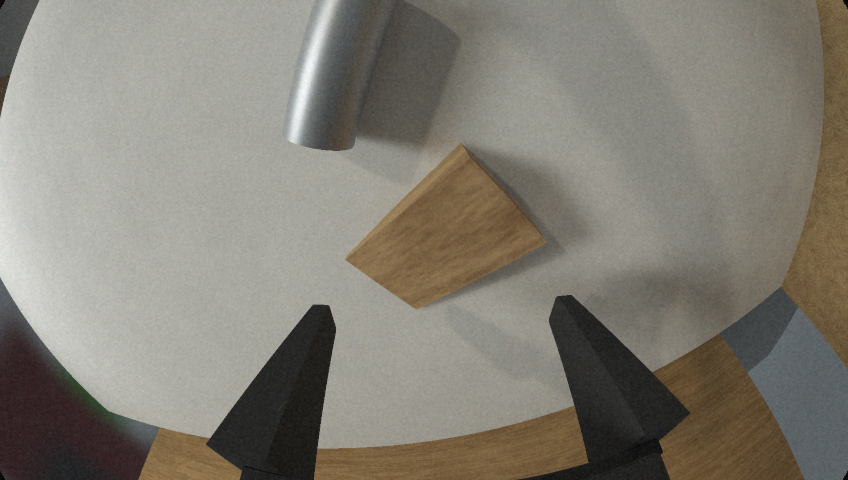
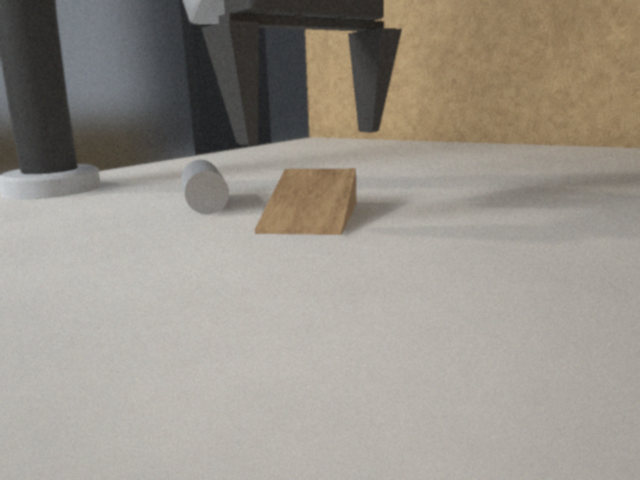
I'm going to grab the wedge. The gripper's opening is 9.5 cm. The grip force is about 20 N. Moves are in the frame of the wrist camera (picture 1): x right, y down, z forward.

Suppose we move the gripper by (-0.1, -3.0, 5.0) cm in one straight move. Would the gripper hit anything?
Yes

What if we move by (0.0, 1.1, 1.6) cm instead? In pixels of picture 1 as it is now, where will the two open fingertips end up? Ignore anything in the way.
(343, 331) and (537, 323)

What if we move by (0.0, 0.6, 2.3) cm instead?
(346, 317) and (533, 310)

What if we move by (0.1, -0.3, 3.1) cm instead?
(350, 296) and (530, 289)

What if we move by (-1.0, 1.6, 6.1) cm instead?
(347, 316) and (497, 312)

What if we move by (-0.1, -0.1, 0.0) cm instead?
(331, 314) and (551, 306)

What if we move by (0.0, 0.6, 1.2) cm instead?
(340, 322) and (540, 314)

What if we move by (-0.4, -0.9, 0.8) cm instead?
(327, 292) and (538, 285)

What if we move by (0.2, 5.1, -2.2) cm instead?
(333, 443) and (561, 430)
